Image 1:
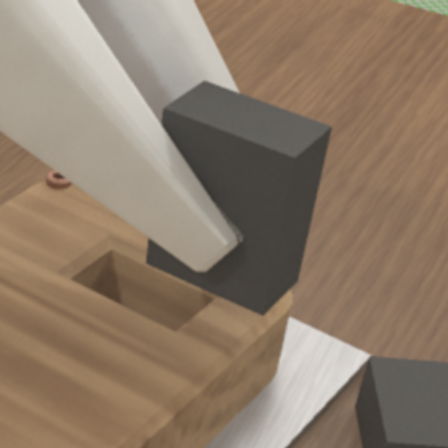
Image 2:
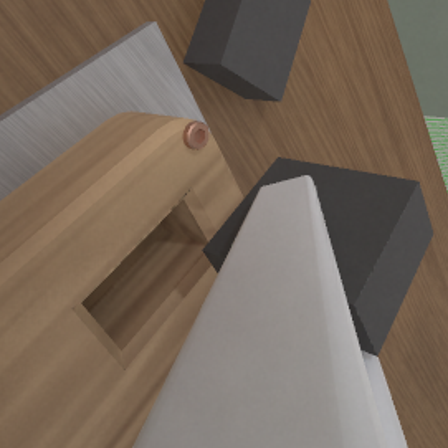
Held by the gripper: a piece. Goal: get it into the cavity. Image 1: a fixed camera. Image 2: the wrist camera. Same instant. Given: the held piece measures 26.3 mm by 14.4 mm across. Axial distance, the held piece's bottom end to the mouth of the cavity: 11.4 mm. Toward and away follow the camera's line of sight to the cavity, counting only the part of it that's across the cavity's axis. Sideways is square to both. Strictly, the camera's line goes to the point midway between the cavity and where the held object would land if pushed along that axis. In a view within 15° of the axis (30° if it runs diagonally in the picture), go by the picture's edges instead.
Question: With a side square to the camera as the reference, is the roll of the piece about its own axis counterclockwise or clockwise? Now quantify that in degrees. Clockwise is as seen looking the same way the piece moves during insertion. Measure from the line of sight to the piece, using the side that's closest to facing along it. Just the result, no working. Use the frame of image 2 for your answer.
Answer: 32° clockwise
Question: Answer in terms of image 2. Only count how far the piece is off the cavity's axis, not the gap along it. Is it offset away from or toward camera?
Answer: Away
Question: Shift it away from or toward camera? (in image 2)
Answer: Toward
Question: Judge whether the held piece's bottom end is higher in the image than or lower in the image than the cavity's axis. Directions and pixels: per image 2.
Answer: Higher
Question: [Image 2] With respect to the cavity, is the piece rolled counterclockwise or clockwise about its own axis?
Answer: Counterclockwise
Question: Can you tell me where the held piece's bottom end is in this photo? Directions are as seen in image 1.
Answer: [221, 272]
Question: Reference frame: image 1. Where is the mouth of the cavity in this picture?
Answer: [142, 281]
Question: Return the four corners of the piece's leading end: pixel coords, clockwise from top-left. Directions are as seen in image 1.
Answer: [145, 264], [183, 232], [298, 281], [263, 316]
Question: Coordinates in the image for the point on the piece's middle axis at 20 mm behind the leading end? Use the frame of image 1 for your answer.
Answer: [236, 183]
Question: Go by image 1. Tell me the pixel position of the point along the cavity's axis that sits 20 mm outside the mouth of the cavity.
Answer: [151, 199]
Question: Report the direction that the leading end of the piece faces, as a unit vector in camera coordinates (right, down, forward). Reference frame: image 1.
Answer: [-0.07, 0.75, 0.66]
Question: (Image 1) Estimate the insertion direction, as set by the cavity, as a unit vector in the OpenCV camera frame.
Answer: [-0.07, 0.75, 0.66]
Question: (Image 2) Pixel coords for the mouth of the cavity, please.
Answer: [160, 273]
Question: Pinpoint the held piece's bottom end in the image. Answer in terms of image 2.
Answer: [255, 223]
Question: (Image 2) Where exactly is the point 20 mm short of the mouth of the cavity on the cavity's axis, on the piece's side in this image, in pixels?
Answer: [230, 304]
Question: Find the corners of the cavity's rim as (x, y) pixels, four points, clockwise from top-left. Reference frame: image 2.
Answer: [189, 200], [217, 248], [127, 355], [87, 306]
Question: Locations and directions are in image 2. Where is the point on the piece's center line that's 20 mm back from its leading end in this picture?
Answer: [334, 245]
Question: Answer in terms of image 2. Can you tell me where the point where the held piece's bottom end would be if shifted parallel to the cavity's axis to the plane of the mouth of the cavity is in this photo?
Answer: [218, 212]
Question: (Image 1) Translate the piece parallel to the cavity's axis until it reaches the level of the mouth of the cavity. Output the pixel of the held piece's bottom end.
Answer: [213, 318]
